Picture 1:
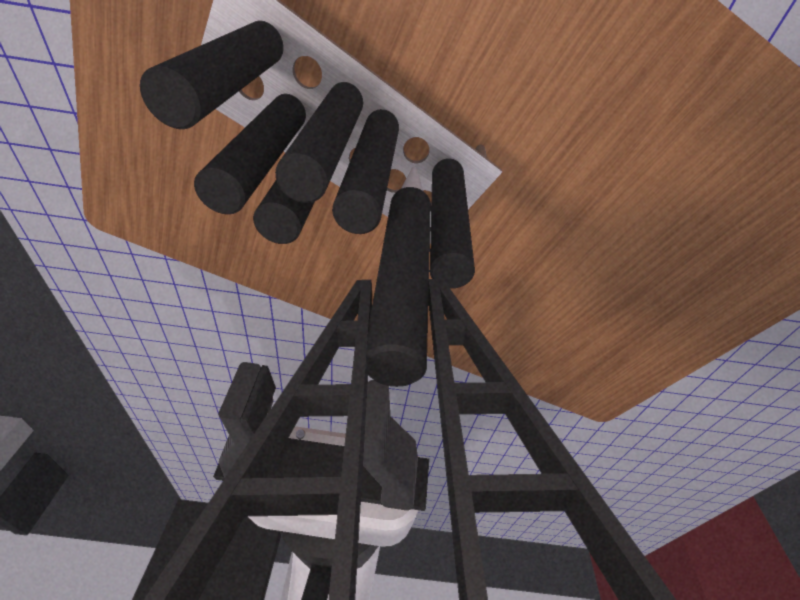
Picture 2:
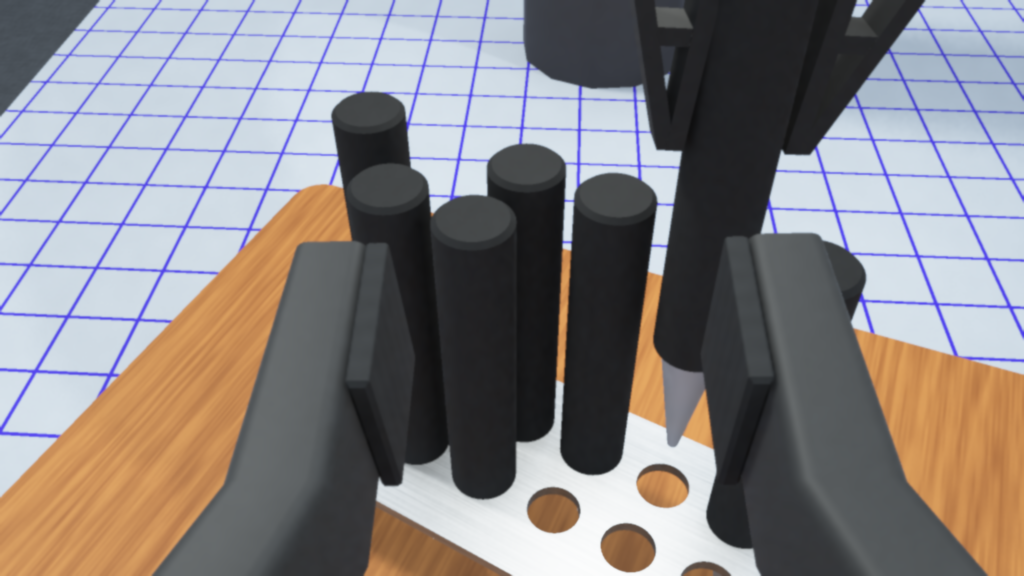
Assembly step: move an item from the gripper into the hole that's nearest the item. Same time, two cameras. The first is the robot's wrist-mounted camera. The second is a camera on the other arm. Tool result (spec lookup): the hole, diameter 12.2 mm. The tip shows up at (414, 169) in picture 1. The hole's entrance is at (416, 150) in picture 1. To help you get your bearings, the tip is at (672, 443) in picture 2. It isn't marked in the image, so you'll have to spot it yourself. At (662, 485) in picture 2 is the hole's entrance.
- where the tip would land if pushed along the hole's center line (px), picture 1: (415, 152)
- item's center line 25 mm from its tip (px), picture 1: (411, 197)
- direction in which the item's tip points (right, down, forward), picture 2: [0.01, 0.72, 0.69]
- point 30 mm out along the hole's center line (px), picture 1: (413, 179)
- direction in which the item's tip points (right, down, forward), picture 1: [0.07, -0.67, 0.74]

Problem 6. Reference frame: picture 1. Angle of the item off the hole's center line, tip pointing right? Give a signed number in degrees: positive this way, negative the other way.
0.0
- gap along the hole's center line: 17.6 mm

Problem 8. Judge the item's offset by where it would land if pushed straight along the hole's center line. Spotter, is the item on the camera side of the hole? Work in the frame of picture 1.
No

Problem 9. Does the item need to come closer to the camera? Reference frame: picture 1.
Yes.
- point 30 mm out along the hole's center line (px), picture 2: (679, 402)
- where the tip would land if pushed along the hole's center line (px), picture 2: (663, 489)
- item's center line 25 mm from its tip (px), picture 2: (687, 365)
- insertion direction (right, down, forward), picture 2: [0.01, 0.72, 0.69]
